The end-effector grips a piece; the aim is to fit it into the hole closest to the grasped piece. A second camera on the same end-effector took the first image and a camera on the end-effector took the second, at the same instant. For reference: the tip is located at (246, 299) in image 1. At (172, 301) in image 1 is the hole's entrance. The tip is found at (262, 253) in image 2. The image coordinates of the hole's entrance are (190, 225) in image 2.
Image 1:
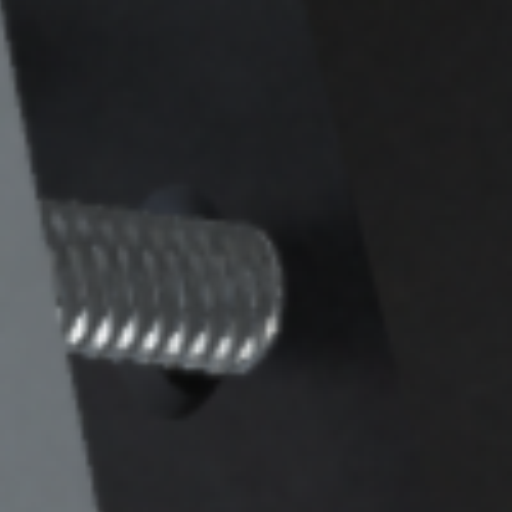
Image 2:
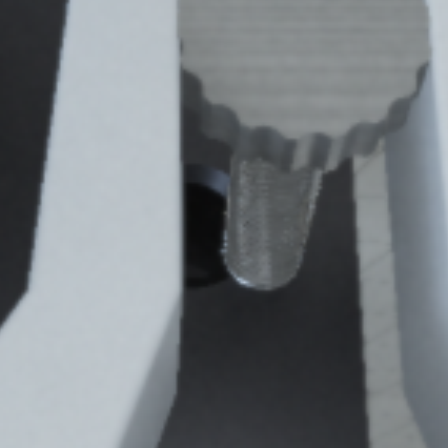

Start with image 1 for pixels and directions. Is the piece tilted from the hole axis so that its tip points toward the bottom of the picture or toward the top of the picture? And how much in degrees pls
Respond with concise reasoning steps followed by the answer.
Tip at (246, 299)
10 mm back along its center line: (11, 271)
If it were straight, that would be at (15, 283)
The difference has a component of 11.9 px toward the top of the picture
At about 26.33 px/mm, that's 11.9 / 26.33 = 0.5 mm
Its rear end leans asin(0.5 / 10) = 3° that way, so its tip points toward the bottom of the picture
Answer: 3° down

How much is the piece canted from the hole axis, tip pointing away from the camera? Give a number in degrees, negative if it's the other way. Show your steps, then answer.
If it were straight, the piece would be seen about 57° from end-on
It's seen about 59° from end-on
Its rear end leans 59 - 57 = 2° further from the camera, so its tip points nearer to the camera
Answer: -2

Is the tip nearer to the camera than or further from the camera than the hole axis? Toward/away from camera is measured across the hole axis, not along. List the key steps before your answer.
Image 1: tip at (246, 299), hole at (172, 301)
Image 2: tip at (262, 253), hole at (190, 225)
Let g be the gap along the axis, d the offset away from image 1's camera, and s the offset downward in image 1
s ≈ -0.3 mm
In image 1 it looks -2.7 mm out along the axis: 0.85 g + 0.53 d = -2.7
In image 2 it looks 5.5 mm across the axis (right is positive): -0.95 d - 0.32 s = 5.5
Solving: g = 0.4 mm, d = -5.7 mm
Answer: nearer
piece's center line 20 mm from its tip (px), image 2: (282, 137)
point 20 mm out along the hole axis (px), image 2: (203, 122)
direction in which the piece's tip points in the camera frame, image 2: [0.00, 0.49, 0.87]
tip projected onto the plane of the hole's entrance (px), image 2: (262, 254)
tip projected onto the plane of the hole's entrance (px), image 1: (253, 300)

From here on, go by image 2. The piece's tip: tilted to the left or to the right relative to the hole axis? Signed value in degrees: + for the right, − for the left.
1

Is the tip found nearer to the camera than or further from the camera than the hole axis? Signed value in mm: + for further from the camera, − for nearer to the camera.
-1.2
